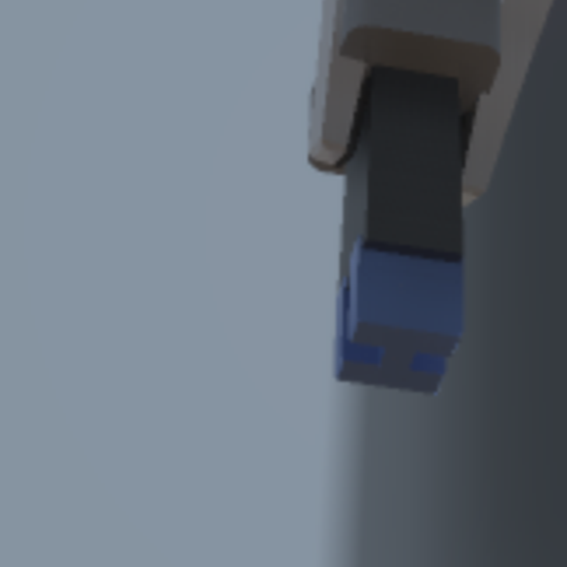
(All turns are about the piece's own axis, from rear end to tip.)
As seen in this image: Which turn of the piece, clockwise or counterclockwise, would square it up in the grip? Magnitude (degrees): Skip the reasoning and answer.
9 degrees clockwise
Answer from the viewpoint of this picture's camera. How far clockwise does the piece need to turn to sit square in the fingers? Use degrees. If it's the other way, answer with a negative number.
+9
